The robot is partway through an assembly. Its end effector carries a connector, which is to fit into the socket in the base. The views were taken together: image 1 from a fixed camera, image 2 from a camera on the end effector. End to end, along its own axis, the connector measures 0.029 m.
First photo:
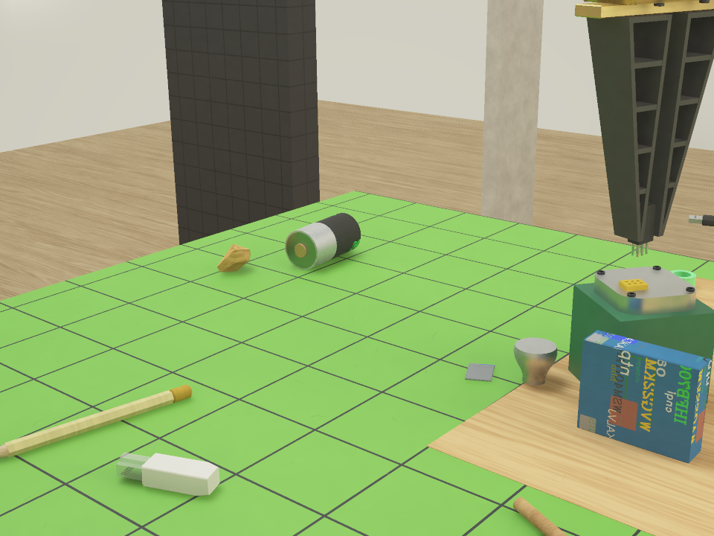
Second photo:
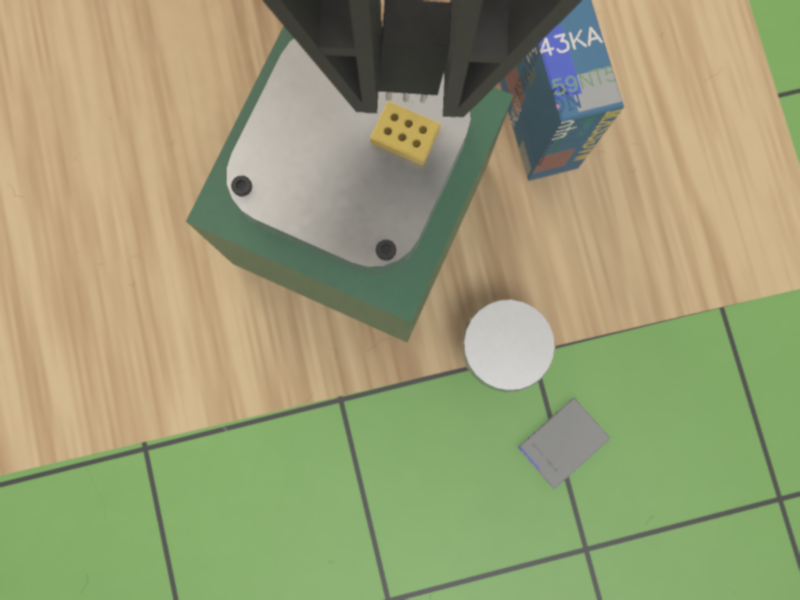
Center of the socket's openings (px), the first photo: [633, 282]
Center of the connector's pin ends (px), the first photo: [639, 254]
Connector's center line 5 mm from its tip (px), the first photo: [640, 246]
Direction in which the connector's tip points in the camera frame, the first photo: [0.04, 0.93, 0.36]
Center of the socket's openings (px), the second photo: [405, 130]
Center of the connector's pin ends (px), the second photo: [406, 90]
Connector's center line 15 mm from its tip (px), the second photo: [411, 57]
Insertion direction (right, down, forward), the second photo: [-0.01, 0.14, 0.99]
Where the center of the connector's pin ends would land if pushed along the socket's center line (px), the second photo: [405, 120]
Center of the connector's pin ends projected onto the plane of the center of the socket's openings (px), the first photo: [636, 283]

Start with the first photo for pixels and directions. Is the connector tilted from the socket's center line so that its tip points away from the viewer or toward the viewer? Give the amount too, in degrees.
3 degrees away

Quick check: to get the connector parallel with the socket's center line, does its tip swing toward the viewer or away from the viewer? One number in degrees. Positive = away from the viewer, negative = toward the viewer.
-3

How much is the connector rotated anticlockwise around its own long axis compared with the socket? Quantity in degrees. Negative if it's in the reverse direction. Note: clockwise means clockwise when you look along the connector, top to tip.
22

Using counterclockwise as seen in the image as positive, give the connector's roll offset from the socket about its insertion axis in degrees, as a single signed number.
22

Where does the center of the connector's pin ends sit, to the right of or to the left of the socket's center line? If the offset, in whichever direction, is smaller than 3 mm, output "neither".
neither

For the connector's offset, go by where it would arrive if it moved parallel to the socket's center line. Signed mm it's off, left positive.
-1.9 mm

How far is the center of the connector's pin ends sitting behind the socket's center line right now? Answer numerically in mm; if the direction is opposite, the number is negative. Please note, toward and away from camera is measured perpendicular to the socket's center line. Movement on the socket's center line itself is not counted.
-1.4

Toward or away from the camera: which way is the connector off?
Toward the camera

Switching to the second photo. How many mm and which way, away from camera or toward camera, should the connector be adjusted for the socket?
2.3 mm toward the camera.
